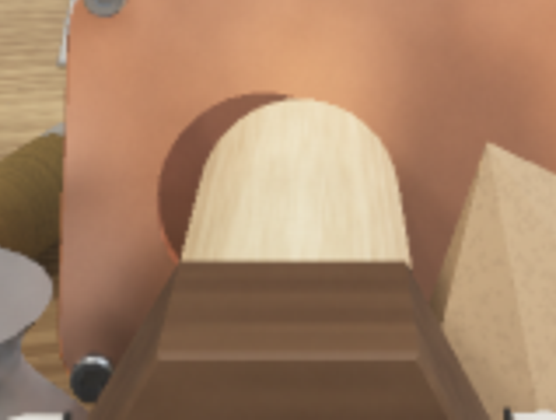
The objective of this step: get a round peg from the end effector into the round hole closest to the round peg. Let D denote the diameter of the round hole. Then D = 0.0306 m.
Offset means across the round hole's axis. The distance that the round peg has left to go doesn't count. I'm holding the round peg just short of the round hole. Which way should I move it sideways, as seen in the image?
Left.
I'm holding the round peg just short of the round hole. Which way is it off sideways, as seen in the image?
Right.
